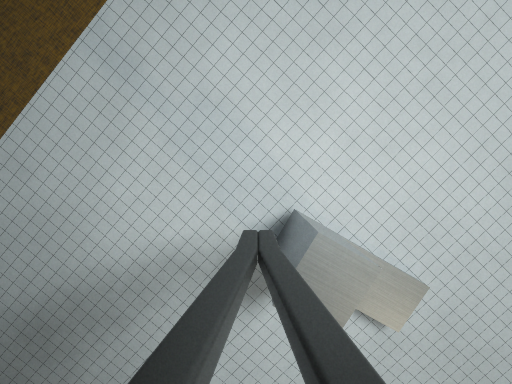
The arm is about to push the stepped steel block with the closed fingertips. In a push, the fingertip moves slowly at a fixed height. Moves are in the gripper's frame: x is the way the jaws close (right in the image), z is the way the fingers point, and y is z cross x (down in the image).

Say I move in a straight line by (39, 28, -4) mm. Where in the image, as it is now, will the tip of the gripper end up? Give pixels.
(321, 282)

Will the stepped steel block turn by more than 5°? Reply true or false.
false
